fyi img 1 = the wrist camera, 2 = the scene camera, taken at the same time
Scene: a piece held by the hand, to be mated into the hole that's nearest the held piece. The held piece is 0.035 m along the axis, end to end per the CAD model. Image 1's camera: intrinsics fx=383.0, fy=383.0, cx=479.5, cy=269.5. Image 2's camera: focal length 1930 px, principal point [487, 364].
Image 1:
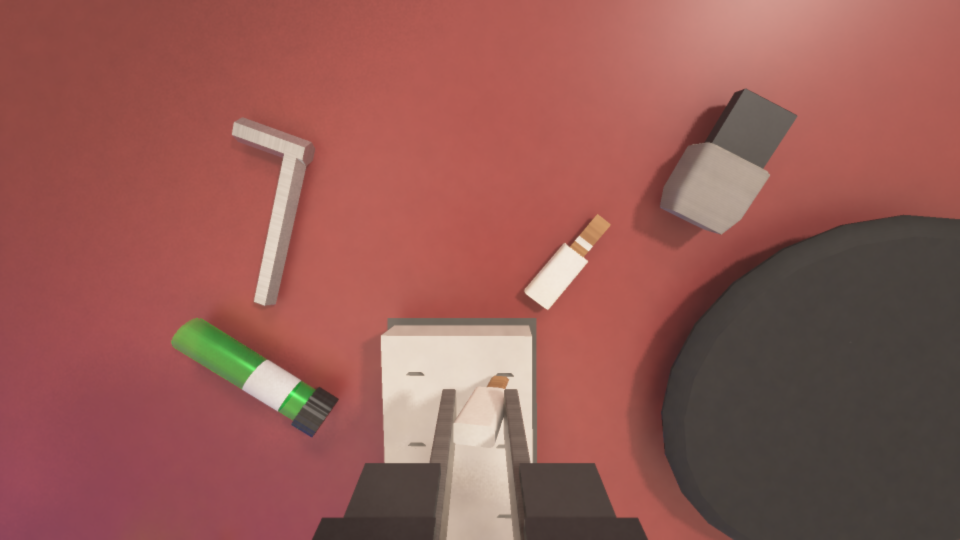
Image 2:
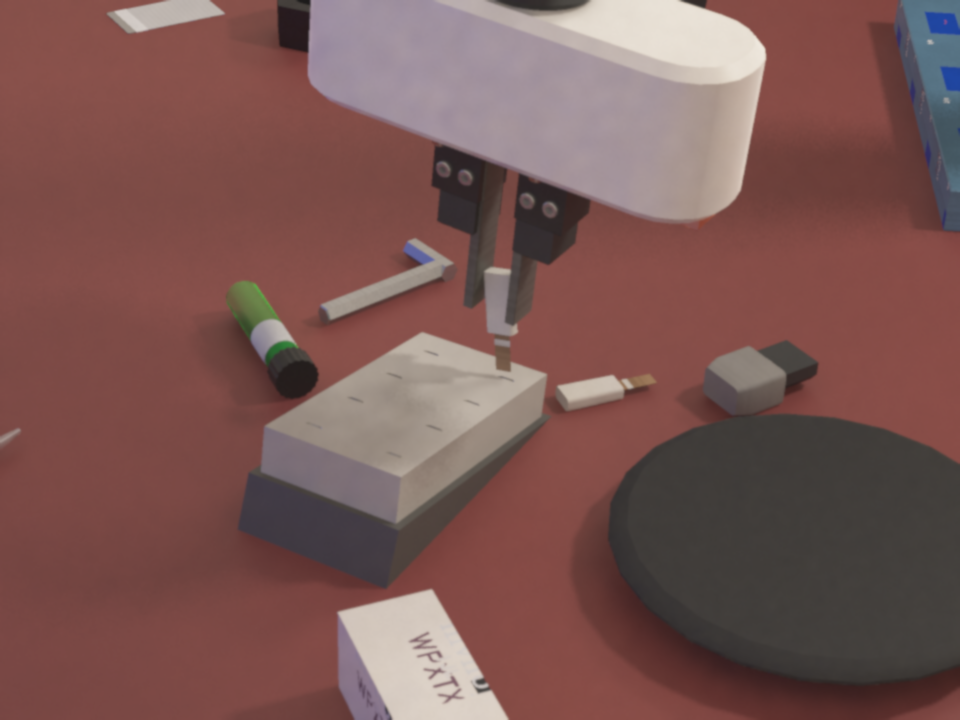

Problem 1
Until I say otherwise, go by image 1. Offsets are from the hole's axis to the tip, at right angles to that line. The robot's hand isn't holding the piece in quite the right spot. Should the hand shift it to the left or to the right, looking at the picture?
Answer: It should shift it to the right.

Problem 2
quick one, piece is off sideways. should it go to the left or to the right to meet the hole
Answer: to the right

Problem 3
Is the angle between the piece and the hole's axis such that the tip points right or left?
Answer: right

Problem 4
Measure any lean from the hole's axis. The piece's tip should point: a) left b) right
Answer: a

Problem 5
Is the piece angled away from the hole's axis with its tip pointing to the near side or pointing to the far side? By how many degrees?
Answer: 2.3° to the near side

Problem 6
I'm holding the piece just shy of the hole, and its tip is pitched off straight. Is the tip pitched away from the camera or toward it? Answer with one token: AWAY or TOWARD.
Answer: TOWARD

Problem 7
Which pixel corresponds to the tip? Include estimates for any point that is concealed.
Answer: [500, 377]

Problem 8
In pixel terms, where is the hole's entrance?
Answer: [504, 374]

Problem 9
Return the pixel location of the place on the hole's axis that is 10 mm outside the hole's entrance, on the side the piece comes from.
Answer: [504, 386]

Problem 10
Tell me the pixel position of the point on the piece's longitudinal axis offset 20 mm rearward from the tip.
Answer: [486, 406]

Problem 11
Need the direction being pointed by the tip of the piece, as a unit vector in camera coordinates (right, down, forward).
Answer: [0.23, -0.11, 0.97]

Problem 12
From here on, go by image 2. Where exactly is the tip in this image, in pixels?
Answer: [504, 370]

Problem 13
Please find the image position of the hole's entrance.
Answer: [506, 378]

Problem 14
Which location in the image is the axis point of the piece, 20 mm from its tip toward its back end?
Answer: [501, 313]

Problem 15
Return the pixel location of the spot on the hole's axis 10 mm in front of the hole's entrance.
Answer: [510, 351]

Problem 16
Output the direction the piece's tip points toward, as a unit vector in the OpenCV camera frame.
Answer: [0.04, 0.93, 0.37]

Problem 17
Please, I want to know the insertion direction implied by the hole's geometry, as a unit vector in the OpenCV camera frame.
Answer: [-0.12, 0.90, 0.42]

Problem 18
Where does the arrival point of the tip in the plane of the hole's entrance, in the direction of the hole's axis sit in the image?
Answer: [503, 377]

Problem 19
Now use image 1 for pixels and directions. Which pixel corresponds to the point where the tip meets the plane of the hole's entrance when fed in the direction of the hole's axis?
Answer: [500, 374]

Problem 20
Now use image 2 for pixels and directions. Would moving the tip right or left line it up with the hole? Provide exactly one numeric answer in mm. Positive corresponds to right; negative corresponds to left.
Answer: 1
